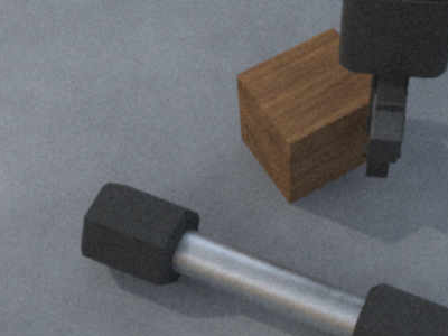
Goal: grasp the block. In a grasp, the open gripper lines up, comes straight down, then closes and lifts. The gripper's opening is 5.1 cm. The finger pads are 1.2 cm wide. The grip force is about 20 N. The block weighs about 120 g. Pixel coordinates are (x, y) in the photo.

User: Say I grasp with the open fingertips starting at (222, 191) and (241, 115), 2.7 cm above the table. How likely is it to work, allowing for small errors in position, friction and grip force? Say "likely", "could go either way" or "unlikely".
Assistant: unlikely
